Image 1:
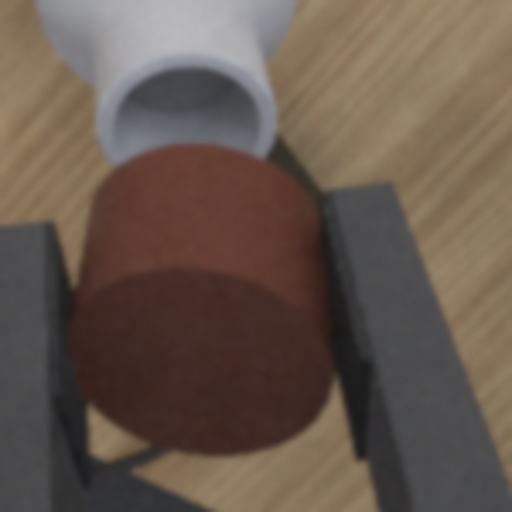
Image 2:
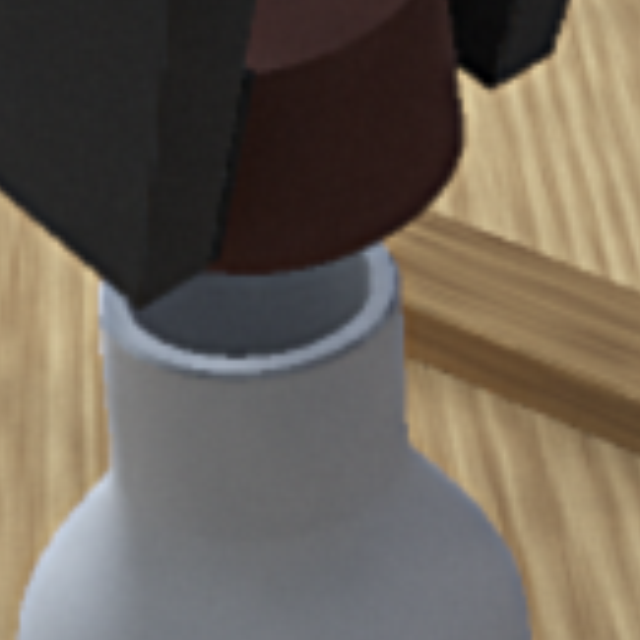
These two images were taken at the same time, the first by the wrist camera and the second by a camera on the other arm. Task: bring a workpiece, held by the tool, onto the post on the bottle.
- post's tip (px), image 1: [186, 127]
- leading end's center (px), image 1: [203, 232]
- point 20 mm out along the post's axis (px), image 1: [205, 249]
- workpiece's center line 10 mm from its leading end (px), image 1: [200, 304]
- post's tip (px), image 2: [249, 284]
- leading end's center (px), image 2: [281, 152]
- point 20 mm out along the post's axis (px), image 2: [232, 53]
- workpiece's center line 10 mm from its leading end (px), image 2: [260, 42]
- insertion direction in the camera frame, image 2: [0.04, 0.91, 0.42]
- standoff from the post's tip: 13.3 mm
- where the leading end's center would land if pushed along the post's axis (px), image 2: [291, 304]
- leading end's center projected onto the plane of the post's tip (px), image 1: [191, 154]
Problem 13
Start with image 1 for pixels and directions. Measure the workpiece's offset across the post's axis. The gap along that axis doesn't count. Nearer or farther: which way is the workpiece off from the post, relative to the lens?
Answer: Farther
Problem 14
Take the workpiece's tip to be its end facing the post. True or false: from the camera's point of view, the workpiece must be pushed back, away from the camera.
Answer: False
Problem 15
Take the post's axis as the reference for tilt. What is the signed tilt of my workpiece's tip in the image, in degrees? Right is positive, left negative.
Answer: 8.8°
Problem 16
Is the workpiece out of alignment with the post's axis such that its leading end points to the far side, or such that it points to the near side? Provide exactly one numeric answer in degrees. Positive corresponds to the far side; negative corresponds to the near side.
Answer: -0.7
